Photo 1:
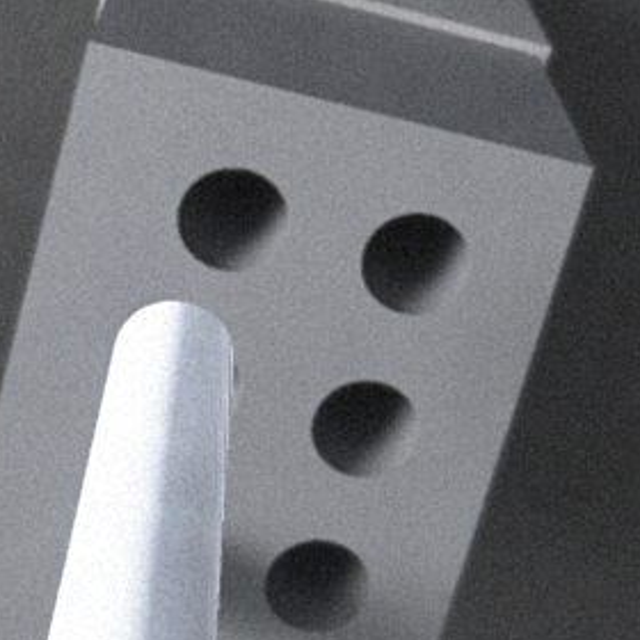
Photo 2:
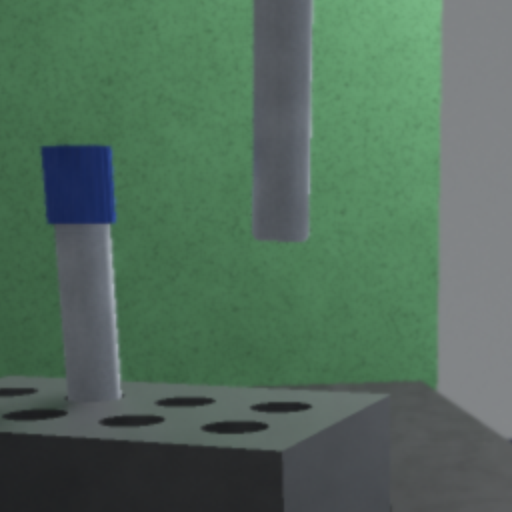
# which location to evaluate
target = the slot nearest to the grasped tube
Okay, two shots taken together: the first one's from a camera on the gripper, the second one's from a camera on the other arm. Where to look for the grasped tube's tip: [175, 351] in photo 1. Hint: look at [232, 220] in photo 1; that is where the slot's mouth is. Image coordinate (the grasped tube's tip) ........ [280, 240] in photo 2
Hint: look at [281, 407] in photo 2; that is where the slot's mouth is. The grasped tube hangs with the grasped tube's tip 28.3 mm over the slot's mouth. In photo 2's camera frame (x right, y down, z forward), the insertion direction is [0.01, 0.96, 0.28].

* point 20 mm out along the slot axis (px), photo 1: [225, 308]
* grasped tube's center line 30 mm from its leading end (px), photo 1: [147, 547]
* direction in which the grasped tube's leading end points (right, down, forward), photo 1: [-0.05, -0.21, 0.98]
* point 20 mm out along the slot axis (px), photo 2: [277, 291]
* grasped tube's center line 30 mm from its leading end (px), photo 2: [282, 52]
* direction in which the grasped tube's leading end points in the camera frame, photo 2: [-0.03, 0.96, 0.28]
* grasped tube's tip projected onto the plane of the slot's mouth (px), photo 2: [284, 403]
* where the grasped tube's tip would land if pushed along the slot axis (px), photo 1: [193, 219]
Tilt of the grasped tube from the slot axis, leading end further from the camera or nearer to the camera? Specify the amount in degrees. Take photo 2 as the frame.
0°
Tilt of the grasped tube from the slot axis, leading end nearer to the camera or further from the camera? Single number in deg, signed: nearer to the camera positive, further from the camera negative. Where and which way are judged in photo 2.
0
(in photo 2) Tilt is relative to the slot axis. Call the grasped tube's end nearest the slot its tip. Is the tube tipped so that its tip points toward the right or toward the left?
Its tip points toward the left.
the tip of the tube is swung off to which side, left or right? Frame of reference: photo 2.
left
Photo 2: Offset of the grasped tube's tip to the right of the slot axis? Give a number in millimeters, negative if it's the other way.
0.7
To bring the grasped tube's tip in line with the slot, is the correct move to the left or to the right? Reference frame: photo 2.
left
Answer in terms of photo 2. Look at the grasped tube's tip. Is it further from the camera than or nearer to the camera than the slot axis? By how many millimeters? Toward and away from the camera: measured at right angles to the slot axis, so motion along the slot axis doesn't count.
further, 3.8 mm
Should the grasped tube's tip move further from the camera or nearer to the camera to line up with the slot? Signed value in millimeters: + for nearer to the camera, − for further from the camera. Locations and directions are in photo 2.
3.8
